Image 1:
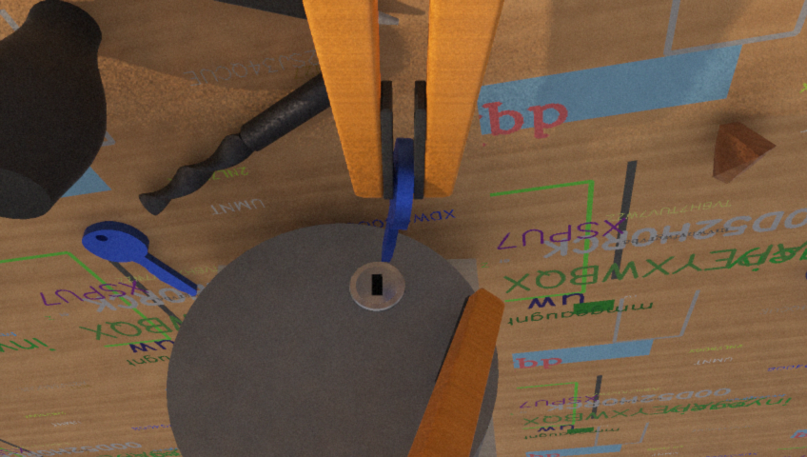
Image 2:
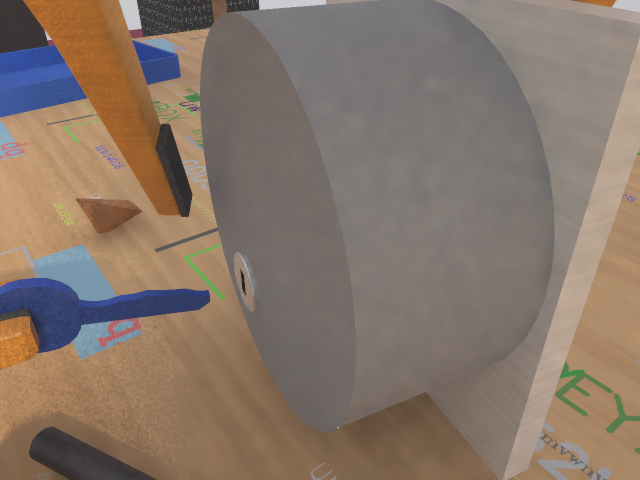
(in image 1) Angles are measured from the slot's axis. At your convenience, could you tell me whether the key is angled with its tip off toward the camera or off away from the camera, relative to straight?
Away
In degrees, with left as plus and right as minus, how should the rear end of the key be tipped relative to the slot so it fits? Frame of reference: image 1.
+5.9°
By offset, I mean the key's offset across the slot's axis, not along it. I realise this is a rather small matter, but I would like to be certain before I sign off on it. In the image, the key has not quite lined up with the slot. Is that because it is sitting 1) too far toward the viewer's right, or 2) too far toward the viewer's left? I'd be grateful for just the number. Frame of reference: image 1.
1
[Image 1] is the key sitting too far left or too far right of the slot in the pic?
too far right
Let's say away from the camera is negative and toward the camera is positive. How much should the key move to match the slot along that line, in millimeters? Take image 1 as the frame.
+3.5 mm
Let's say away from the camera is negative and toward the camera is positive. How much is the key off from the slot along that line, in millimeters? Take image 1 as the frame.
-3.5 mm
